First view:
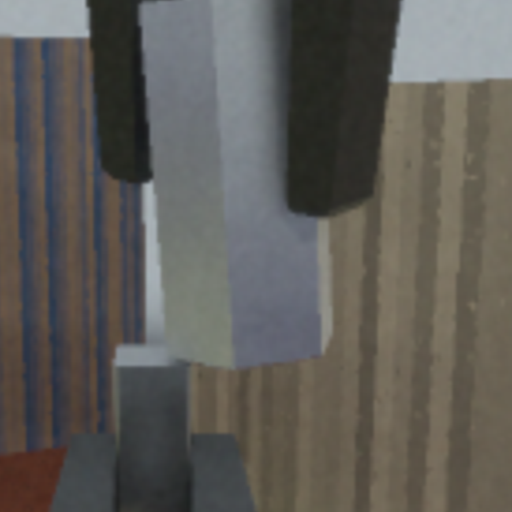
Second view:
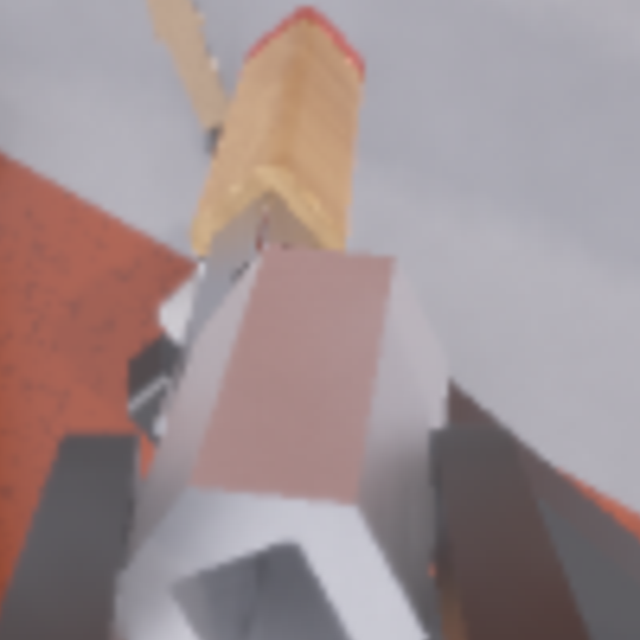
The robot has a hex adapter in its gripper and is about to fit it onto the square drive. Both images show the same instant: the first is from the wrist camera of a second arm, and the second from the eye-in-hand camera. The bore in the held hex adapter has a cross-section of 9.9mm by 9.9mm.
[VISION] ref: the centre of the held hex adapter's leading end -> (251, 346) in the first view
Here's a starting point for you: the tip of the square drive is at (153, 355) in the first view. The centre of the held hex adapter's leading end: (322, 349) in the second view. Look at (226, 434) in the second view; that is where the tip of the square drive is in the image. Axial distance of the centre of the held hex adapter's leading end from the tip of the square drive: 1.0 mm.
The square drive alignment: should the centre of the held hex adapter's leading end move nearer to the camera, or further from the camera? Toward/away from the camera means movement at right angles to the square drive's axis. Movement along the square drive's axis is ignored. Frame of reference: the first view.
Nearer

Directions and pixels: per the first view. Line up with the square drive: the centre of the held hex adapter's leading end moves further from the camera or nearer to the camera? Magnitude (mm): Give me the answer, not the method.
Nearer, 1.6 mm

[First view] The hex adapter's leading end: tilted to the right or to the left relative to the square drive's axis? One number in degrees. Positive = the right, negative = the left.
+4.4

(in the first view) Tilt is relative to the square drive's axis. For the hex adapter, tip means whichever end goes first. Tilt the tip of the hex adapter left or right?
Left

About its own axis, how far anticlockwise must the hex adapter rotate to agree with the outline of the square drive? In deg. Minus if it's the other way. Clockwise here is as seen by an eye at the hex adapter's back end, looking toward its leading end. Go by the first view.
+15.1

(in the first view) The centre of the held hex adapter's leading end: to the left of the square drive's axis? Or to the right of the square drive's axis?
Right

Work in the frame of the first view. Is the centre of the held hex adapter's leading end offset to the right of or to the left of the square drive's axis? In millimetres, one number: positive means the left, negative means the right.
-12.3
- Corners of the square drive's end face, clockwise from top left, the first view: (116, 346), (190, 346), (192, 366), (113, 366)
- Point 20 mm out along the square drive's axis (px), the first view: (153, 195)
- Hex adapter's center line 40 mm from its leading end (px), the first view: (232, 13)
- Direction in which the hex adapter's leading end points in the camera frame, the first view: [0.08, 0.96, 0.28]
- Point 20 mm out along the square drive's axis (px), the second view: (204, 540)
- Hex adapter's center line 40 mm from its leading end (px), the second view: (265, 603)
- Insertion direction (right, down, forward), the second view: [0.08, -0.37, 0.93]
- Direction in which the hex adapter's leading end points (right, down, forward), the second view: [0.13, -0.42, 0.90]
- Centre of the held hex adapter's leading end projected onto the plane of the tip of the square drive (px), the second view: (323, 345)
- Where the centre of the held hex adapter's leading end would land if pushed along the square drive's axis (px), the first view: (251, 353)
